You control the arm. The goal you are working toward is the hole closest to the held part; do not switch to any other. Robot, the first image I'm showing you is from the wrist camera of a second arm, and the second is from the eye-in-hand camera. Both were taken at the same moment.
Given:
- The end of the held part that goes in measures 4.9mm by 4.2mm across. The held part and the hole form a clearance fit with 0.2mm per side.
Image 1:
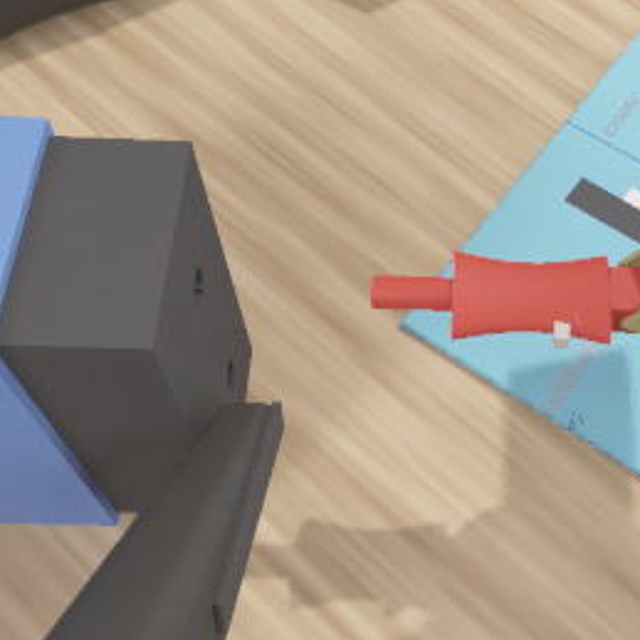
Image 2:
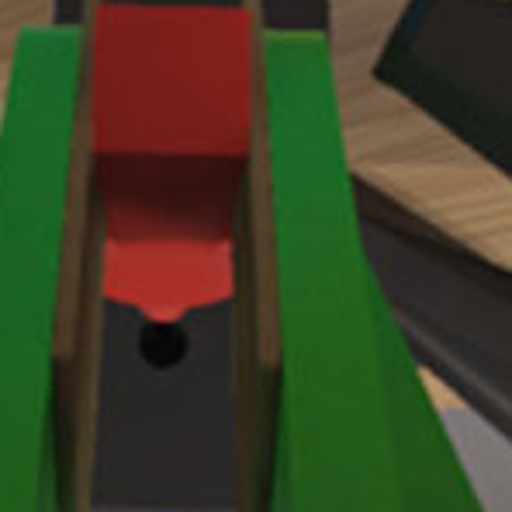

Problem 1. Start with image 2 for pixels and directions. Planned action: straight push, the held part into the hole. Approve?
Yes. It's lined up and straight, so push it straight in.
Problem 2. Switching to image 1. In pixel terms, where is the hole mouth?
(198, 286)
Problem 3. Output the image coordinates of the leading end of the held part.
(372, 291)
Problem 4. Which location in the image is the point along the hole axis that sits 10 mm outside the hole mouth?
(279, 288)
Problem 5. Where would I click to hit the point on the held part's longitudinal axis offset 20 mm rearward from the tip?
(531, 296)
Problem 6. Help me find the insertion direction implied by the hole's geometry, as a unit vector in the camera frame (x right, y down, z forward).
[-1.00, -0.03, -0.05]
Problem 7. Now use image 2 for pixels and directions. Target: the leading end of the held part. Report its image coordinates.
(163, 294)
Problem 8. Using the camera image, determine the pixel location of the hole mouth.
(163, 342)
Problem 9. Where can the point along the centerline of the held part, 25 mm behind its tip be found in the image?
(166, 222)
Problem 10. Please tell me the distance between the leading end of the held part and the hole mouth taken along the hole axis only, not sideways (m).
0.0215
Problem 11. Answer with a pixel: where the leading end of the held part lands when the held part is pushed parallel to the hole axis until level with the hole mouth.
(163, 341)
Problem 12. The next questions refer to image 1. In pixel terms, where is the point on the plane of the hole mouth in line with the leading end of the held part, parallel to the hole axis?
(198, 286)
